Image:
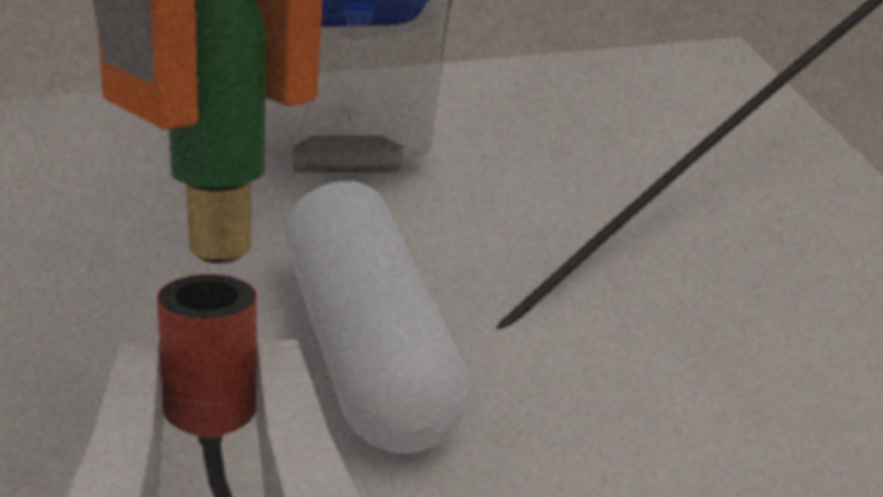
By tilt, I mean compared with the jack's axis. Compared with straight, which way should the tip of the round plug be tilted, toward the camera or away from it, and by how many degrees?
Away from the camera, 2.1°
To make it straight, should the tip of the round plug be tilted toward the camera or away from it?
The tip should be tilted 2.1° away from the camera.
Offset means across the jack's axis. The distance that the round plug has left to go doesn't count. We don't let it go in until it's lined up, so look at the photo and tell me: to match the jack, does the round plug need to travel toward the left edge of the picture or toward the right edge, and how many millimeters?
Toward the left edge, 2.4 mm
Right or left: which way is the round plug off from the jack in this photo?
It's off to the right.
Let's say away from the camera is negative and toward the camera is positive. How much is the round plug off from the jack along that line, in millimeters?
-1.4 mm
